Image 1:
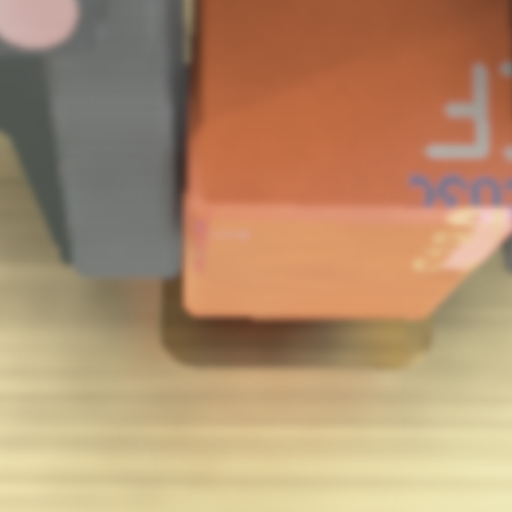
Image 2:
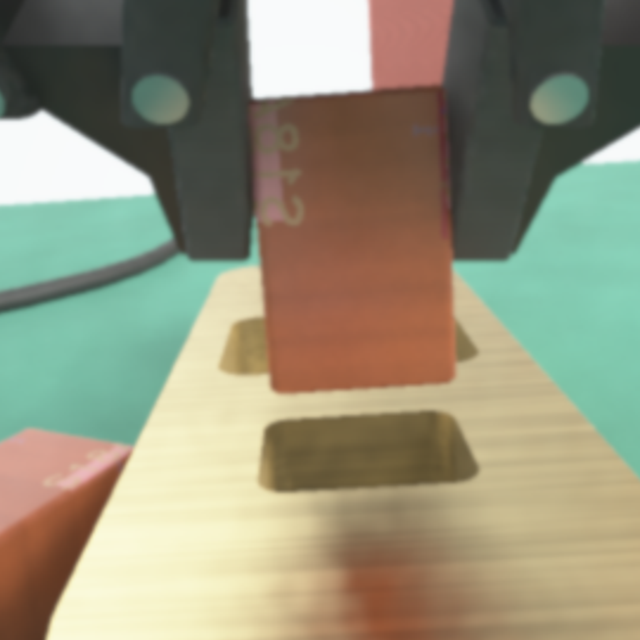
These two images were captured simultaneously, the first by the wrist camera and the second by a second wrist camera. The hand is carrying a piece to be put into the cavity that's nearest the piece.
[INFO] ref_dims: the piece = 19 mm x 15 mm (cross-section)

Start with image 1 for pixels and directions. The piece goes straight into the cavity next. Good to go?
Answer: Yes. It's lined up and straight, so guide it straight in.
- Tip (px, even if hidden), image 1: (307, 224)
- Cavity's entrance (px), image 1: (296, 256)
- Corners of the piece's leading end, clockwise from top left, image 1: (195, 138), (417, 143), (421, 311), (193, 308)
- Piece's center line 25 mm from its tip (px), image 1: (348, 117)
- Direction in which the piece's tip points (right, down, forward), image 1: [-0.07, 0.22, 0.97]
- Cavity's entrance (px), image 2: (363, 447)
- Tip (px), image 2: (358, 367)
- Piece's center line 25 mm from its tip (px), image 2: (345, 137)
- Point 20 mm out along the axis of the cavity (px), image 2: (354, 274)
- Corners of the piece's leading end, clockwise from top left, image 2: (280, 353), (429, 343), (450, 383), (276, 395)
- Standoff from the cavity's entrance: 10 mm
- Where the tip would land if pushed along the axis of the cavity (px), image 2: (363, 448)
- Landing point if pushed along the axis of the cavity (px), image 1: (297, 252)
